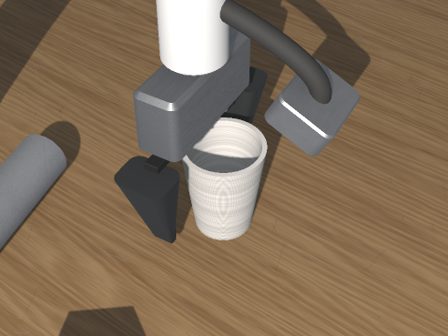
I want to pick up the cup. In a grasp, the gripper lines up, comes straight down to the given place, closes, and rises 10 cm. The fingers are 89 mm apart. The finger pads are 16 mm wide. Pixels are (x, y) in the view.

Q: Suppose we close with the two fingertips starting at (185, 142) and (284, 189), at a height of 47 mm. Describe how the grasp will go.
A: It's held firmly, and lifts cleanly.
